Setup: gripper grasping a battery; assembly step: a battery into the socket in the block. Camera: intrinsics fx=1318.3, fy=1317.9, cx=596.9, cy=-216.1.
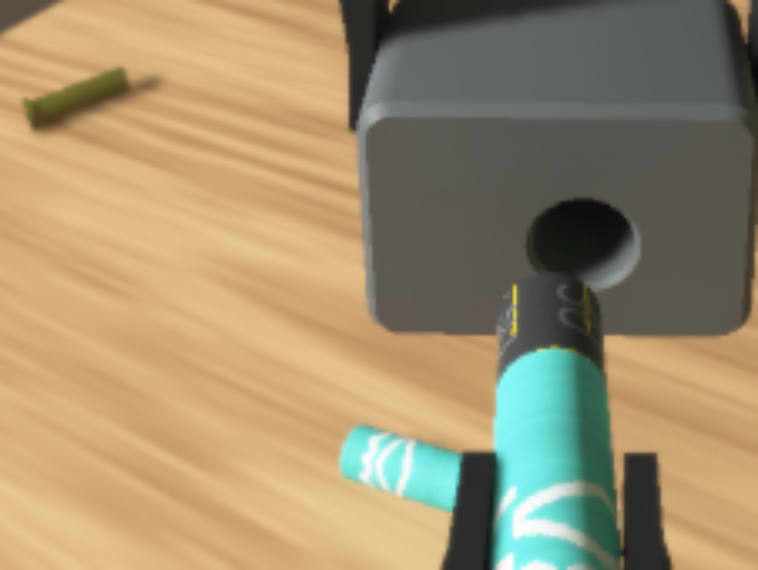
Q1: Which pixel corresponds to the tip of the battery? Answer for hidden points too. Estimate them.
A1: (550, 314)
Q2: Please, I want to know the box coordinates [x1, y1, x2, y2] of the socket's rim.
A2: [532, 203, 634, 286]
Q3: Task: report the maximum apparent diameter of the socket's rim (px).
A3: 102
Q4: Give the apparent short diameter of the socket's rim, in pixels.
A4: 83
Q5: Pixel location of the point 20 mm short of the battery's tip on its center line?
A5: (553, 460)
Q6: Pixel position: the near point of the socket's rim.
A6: (585, 203)
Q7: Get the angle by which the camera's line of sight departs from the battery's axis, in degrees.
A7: 36.4
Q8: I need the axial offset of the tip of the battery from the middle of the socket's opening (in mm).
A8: 11
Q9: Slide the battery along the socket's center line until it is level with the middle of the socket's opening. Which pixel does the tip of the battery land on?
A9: (553, 240)
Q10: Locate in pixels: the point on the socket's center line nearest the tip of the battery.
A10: (582, 320)
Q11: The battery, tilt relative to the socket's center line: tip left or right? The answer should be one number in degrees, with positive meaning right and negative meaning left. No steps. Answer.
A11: -2.8
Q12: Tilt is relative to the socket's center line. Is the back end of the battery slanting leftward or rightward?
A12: It slants rightward.
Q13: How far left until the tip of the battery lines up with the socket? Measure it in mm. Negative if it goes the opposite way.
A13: -3
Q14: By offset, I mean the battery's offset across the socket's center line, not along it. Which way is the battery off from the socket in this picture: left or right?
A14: left
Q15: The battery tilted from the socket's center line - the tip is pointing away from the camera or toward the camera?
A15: away
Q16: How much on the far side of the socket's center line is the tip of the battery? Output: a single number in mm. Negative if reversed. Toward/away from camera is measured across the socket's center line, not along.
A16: -1
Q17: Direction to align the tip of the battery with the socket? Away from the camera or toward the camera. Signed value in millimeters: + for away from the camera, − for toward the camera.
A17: 1
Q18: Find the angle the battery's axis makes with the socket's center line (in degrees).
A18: 6.8
